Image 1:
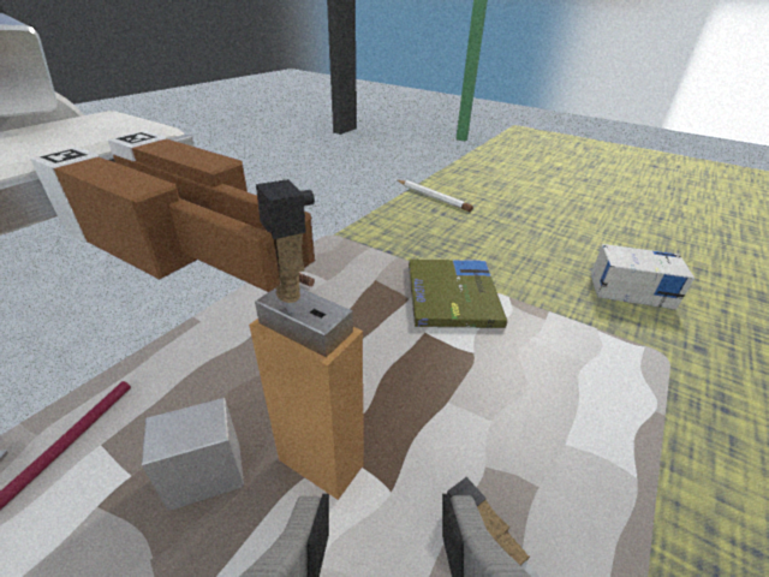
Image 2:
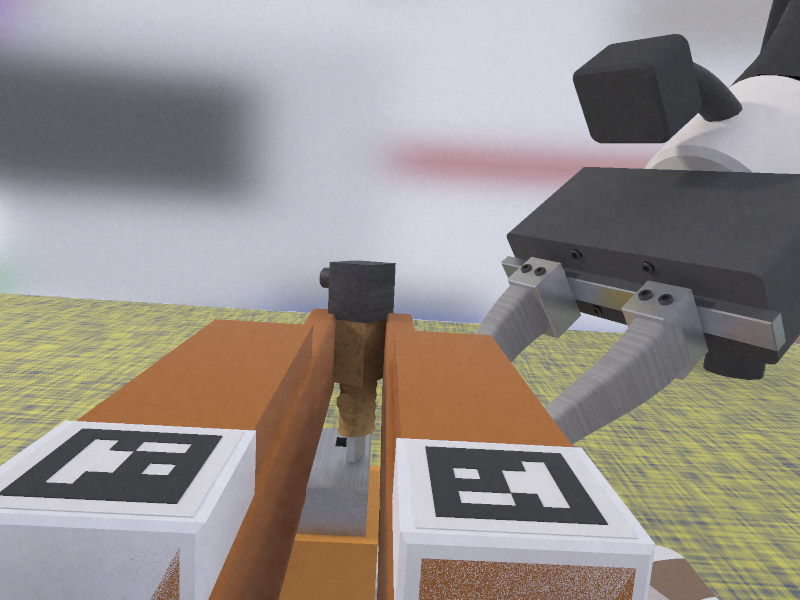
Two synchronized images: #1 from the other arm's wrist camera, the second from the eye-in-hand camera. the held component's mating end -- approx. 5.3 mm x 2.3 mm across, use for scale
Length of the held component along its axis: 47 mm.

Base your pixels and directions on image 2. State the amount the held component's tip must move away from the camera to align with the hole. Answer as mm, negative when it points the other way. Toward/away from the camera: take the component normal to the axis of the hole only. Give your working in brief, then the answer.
Image 2: leading end at (355, 458), hole at (341, 441)
Image 1: leading end at (289, 308), hole at (317, 313)
Let g be the gap along the axis, d the offset away from image 2's camera, and s the offset to the right in image 2
s ≈ 3.6 mm
In image 2 it looks -3.7 mm out along the axis: 0.92 g + 0.38 d = -3.7
In image 1 it looks -10.2 mm across the axis (right is positive): 0.76 d - 0.65 s = -10.2
Solving: g = 0.2 mm, d = -10.3 mm
Answer: 10.3
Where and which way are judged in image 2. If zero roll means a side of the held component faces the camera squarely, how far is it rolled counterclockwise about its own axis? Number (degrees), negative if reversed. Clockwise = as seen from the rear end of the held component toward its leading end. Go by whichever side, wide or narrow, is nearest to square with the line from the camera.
-28
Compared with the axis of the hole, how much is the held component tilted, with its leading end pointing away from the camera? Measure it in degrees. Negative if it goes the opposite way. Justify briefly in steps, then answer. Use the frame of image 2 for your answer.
If it were straight, the held component would be seen about 66° from end-on
It's seen about 69° from end-on
Its rear end leans 69 - 66 = 3° away from the camera, so its leading end points towards the camera
Answer: -3
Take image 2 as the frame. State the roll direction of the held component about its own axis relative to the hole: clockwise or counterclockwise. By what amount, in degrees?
Clockwise, 26°
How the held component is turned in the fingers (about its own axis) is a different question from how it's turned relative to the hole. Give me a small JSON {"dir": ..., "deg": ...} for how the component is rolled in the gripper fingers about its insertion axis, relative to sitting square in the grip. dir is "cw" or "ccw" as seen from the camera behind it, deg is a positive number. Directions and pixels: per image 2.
{"dir": "cw", "deg": 26}
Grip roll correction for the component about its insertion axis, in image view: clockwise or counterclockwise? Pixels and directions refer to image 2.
counterclockwise
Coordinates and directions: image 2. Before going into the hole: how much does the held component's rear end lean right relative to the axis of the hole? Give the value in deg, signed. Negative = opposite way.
-1
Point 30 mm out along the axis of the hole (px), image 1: (311, 242)
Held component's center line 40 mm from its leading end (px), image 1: (281, 211)
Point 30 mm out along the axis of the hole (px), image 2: (347, 328)
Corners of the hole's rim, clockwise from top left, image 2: (336, 437), (348, 437), (347, 446), (335, 446)
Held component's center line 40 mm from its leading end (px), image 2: (362, 293)
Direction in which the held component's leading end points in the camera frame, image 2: [-0.05, 0.99, 0.12]
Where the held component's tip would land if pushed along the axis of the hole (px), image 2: (355, 459)
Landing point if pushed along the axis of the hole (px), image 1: (289, 309)
